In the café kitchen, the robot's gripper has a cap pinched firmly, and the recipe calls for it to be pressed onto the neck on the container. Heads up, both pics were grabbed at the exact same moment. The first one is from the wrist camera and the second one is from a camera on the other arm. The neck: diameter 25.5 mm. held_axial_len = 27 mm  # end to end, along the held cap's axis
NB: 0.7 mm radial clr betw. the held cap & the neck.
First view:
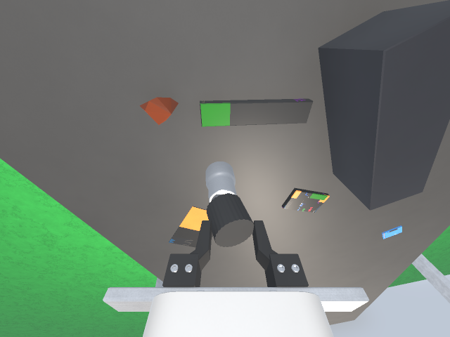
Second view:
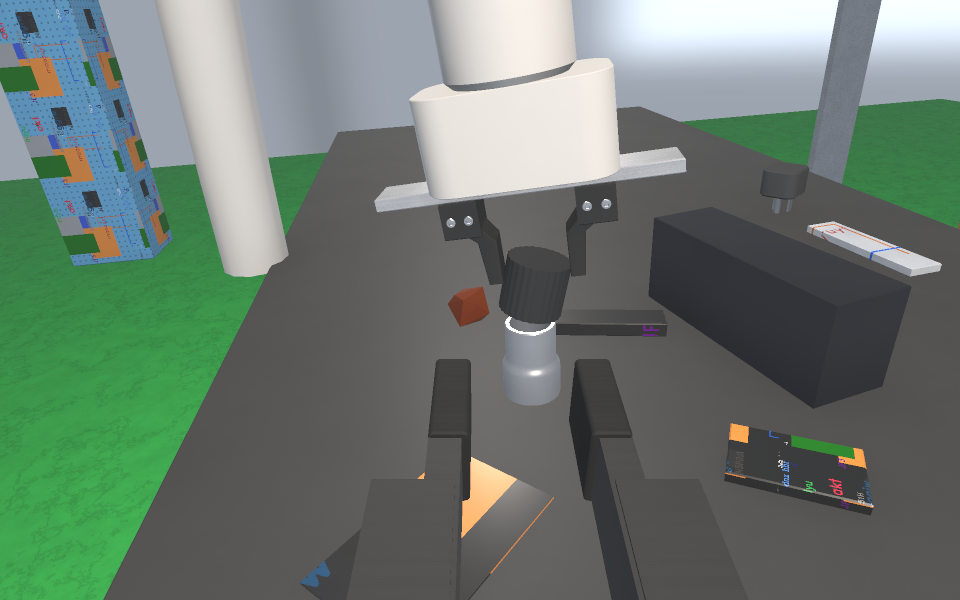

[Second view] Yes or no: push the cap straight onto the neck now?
No. Tilt the cap's tail end 12° left, pivoting on its leading end. Then push it straight on.
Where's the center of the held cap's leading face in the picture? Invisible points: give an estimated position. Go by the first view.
(224,207)
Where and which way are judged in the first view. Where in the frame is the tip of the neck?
(223,200)
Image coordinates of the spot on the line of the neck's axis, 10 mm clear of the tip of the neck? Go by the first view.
(224,209)
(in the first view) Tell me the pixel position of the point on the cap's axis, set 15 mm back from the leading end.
(229,221)
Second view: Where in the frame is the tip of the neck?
(530,321)
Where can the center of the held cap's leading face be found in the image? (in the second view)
(529,308)
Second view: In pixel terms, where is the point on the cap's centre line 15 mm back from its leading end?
(535,281)
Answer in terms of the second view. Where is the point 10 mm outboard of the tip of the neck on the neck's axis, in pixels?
(529,303)
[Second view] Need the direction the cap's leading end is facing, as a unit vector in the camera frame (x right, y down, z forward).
[-0.14, 0.89, 0.44]
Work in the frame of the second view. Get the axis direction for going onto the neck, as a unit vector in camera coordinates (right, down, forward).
[0.06, 0.89, 0.45]
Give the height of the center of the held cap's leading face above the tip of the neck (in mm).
7.4
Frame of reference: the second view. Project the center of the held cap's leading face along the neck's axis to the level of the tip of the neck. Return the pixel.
(530,321)
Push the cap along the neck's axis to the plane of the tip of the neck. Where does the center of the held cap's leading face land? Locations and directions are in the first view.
(223,200)
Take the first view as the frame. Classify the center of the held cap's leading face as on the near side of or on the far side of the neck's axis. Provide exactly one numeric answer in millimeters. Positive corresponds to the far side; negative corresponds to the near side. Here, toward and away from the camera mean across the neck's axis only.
0.0
